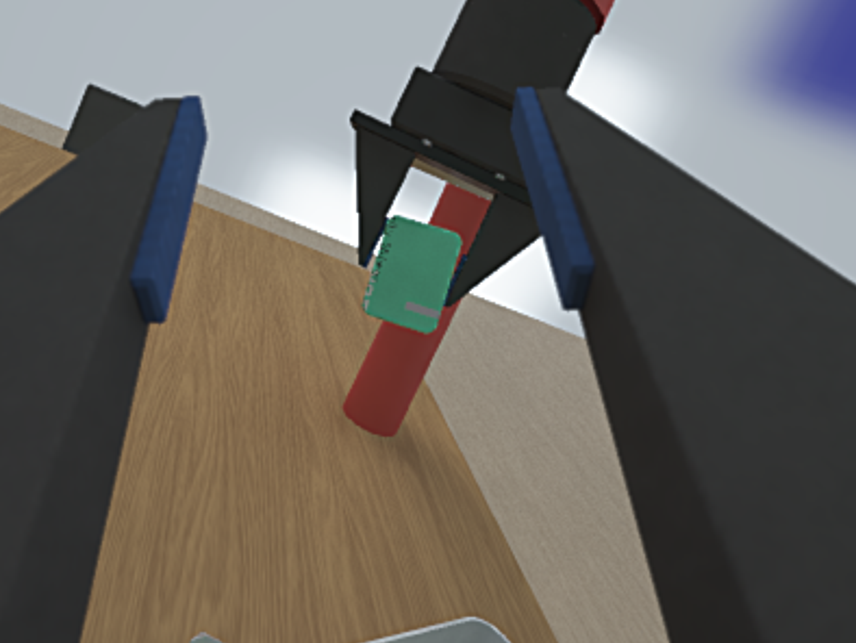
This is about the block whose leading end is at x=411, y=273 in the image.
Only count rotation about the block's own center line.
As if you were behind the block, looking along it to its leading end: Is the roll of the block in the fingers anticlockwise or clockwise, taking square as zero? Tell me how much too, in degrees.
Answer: 8° clockwise
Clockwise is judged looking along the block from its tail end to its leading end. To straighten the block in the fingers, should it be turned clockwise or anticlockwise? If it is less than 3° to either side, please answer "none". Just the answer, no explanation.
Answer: anticlockwise
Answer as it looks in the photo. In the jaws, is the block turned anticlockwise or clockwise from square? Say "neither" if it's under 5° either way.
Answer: anticlockwise
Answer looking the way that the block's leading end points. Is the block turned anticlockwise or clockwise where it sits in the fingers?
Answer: clockwise
